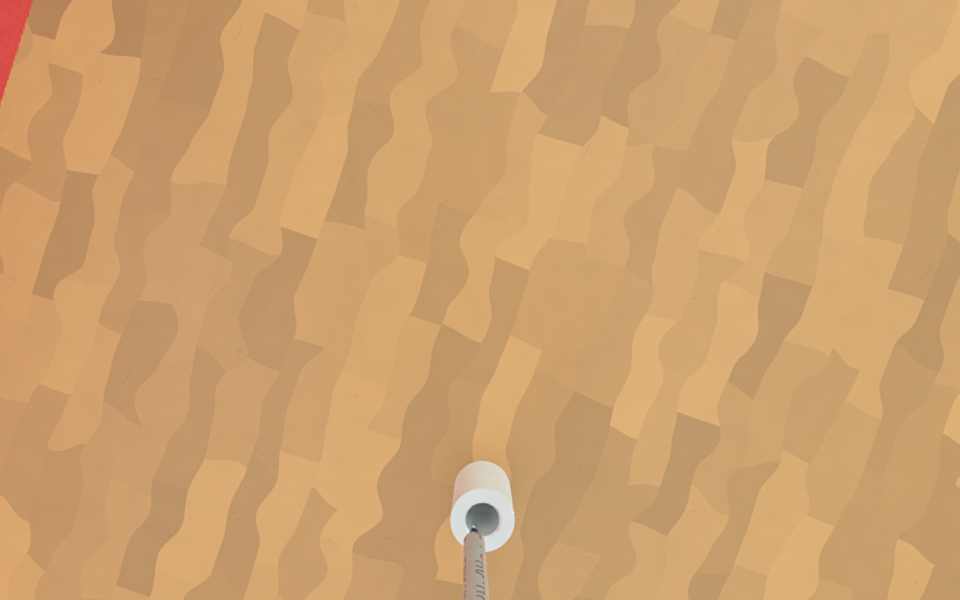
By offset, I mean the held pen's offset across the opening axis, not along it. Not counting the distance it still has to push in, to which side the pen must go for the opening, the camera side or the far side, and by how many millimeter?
To the camera side, 1.9 mm.
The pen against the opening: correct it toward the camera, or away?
toward the camera
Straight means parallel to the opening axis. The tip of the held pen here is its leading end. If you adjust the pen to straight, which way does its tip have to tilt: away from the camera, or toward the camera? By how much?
Toward the camera, 2 degrees
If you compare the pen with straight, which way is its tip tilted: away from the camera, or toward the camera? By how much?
Away from the camera, 2 degrees
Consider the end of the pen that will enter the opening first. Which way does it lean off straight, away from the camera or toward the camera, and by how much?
Away from the camera, 2°
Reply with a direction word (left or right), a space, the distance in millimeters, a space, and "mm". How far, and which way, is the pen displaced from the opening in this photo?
left 3.4 mm
